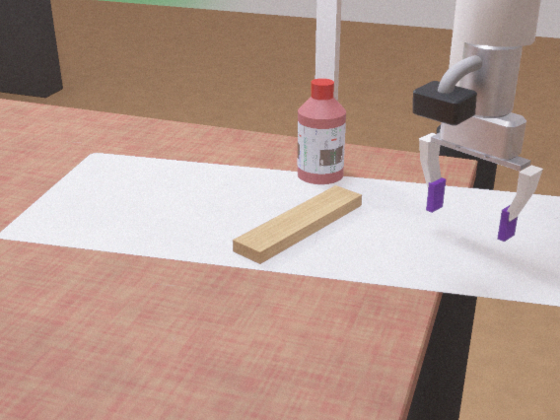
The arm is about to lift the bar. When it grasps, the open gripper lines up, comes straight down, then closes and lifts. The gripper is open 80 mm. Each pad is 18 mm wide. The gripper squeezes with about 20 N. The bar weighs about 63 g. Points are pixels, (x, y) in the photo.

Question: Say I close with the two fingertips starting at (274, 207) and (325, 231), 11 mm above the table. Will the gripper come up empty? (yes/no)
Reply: no
